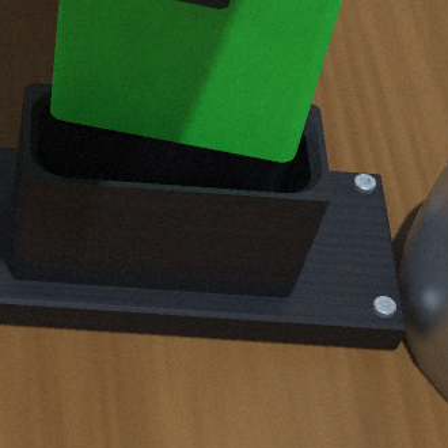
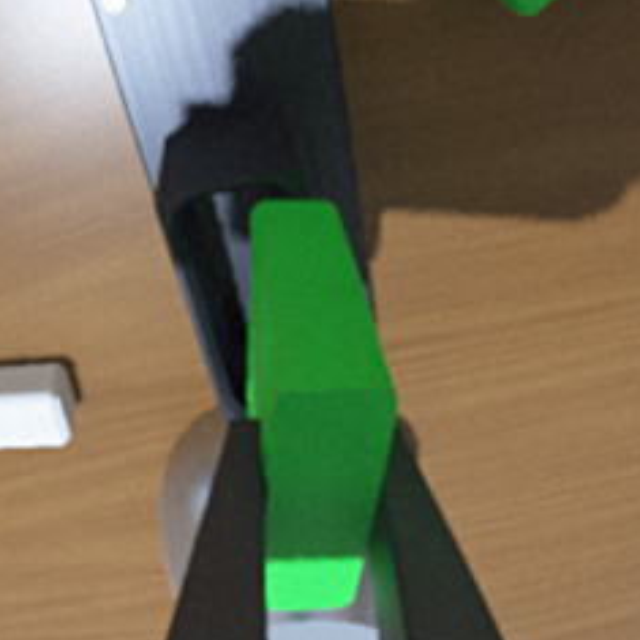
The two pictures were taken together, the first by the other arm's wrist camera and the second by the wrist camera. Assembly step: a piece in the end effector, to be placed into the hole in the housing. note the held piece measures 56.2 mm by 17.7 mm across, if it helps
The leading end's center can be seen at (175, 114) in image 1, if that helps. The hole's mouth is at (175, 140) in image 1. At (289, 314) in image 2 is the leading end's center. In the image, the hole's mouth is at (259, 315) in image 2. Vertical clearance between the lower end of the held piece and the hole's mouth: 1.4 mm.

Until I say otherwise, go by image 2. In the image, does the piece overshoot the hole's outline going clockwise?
Yes.
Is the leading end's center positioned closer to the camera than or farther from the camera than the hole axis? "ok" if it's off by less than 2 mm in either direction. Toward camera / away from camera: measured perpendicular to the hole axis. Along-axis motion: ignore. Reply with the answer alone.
ok
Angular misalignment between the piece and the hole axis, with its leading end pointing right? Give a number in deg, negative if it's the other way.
-1
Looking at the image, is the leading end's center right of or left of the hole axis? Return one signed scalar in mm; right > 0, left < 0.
6.7
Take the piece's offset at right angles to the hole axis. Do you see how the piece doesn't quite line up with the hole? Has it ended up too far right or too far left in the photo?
It's ended up too far right.
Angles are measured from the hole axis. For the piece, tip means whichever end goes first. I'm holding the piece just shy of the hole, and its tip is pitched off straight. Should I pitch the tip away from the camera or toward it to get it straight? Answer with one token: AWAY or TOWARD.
TOWARD
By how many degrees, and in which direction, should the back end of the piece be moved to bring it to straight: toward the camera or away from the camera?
2°, away from the camera
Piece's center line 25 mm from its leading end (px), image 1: (193, 22)
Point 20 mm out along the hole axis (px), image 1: (193, 70)
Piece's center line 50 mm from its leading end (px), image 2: (315, 483)
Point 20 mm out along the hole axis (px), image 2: (264, 375)
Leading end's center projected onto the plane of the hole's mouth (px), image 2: (288, 310)
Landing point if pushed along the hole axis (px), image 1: (174, 119)
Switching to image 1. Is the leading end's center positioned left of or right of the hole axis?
Left
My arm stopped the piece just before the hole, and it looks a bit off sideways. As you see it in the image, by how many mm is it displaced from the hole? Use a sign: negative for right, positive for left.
+1.4 mm
